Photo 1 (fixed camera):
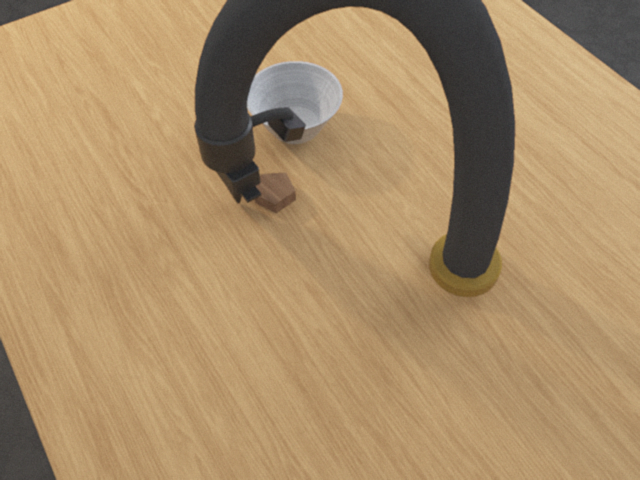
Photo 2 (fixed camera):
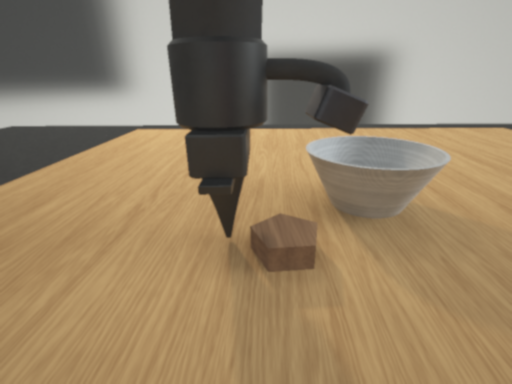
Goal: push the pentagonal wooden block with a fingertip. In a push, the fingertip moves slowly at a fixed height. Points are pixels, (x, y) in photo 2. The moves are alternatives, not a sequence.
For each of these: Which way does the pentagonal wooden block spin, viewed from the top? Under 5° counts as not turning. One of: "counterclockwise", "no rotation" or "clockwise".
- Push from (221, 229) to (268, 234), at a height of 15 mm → no rotation
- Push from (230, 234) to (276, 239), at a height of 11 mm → no rotation
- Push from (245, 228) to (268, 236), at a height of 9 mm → no rotation
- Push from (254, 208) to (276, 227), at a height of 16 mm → no rotation
